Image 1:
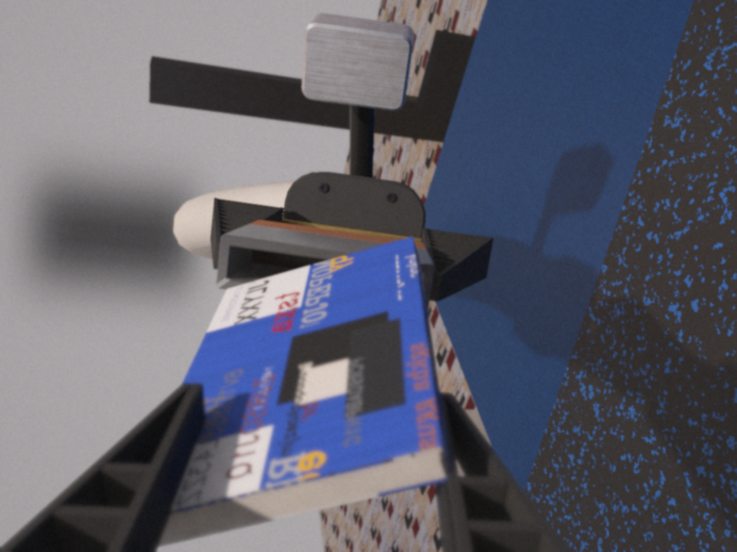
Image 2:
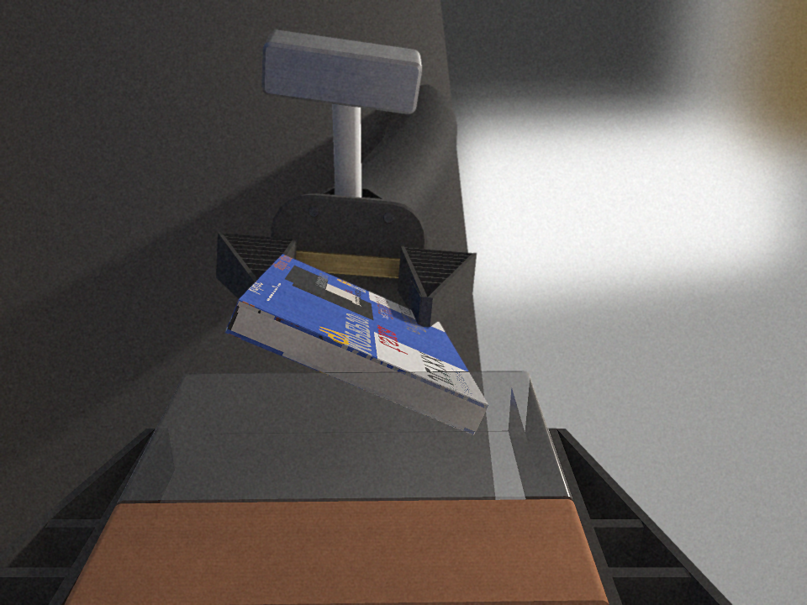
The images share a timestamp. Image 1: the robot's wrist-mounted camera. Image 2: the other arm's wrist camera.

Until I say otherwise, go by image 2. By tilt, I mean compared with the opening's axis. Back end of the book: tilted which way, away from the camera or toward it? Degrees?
Away from the camera, 15°

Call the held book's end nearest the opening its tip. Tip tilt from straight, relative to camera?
15° toward the camera.

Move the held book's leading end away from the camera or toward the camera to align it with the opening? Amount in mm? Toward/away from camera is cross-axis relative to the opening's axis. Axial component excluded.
away, 2.6 mm

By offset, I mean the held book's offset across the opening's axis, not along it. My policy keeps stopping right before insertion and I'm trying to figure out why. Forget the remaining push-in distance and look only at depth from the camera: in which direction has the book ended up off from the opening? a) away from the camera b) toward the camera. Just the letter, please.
b

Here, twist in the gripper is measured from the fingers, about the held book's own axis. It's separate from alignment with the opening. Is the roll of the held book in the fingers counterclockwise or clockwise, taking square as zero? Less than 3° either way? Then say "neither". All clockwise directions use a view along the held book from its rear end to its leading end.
counterclockwise

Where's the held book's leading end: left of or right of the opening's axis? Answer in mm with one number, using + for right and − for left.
-0.3

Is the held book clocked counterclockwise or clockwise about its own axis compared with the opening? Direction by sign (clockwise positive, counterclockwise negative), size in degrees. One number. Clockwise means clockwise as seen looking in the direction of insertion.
-25

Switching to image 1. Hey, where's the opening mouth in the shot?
(324, 276)

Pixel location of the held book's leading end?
(322, 274)

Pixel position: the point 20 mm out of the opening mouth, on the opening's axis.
(317, 288)

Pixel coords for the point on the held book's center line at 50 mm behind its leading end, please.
(305, 367)

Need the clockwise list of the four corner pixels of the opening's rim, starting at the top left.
(230, 246), (422, 273), (417, 306), (227, 279)

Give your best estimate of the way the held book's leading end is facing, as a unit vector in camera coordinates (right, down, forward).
[0.01, -0.42, 0.91]

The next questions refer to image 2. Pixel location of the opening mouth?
(357, 408)

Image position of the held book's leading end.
(359, 369)

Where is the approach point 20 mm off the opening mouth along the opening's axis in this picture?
(361, 359)

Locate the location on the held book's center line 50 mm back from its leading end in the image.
(358, 322)

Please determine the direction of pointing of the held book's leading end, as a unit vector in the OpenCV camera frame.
[0.07, 0.17, -0.98]

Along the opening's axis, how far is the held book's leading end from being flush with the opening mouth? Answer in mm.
10.9 mm

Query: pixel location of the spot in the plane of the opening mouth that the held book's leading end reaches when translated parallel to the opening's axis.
(357, 397)

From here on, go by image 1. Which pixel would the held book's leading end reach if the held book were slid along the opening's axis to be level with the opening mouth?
(325, 268)

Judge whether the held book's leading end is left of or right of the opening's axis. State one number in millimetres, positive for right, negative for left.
0.4
